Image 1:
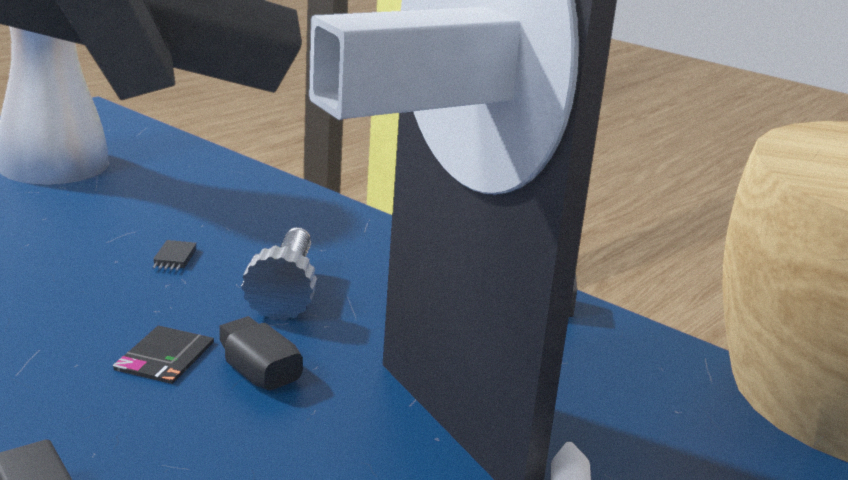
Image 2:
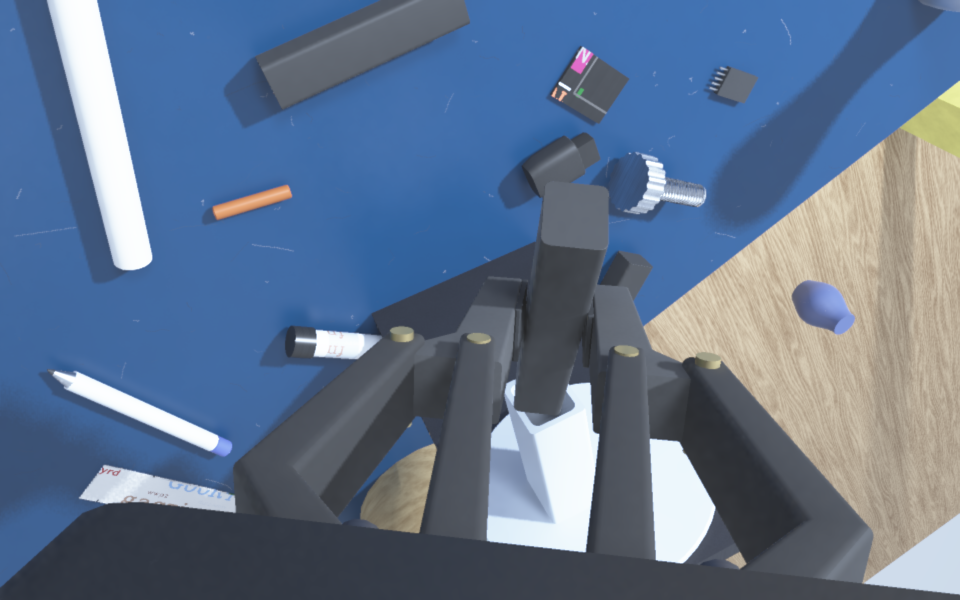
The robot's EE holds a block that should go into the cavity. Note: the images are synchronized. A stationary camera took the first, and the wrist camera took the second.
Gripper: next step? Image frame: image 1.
Tilt the block's back end 18 deg down in the image, pivoting on its leading end. Turn it 30 deg counterclockwise, as seen from its back end. Move the block 4.6 mm down in the image and 3.6 mm away from the camera. Then push it straight in.
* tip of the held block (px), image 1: (284, 51)
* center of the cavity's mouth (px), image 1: (326, 67)
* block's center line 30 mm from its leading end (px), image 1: (163, 18)
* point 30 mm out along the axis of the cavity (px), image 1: (212, 76)
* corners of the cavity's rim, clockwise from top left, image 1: (314, 23), (340, 37), (337, 111), (312, 94)
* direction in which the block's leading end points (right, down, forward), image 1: [0.85, 0.16, 0.50]
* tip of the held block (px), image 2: (538, 386)
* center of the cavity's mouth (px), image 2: (542, 397)
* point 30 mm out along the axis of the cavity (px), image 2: (528, 331)
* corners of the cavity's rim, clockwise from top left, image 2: (508, 387), (549, 368), (578, 407), (534, 428)
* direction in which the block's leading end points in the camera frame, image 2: [-0.03, 0.56, 0.83]
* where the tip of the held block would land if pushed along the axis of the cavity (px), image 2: (544, 412)
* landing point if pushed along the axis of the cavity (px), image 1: (330, 48)
